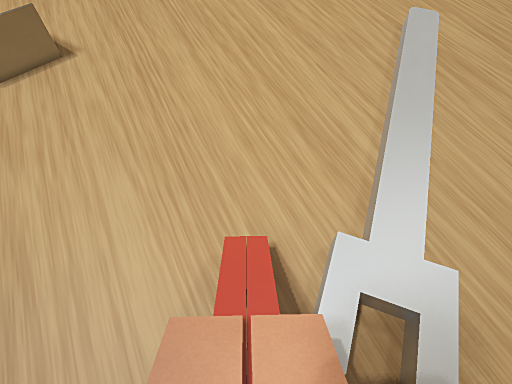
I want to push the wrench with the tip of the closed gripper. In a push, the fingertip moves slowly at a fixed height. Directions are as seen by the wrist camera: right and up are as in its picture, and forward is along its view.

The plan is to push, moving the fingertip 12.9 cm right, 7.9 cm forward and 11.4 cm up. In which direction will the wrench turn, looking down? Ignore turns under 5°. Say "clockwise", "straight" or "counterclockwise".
clockwise

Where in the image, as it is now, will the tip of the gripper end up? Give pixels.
(428, 69)
